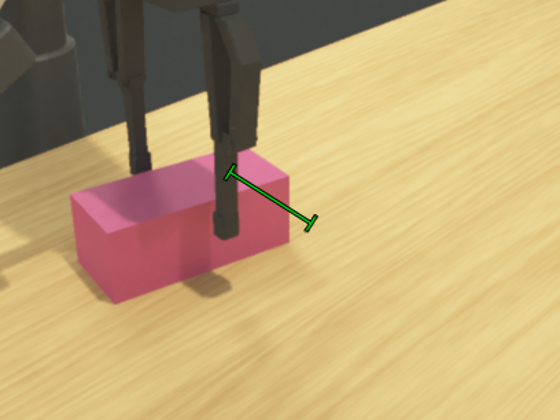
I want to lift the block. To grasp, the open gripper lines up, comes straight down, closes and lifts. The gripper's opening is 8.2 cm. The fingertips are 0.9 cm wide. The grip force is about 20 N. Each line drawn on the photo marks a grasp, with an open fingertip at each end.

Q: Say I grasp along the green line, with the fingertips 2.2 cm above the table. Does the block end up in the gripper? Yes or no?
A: Yes
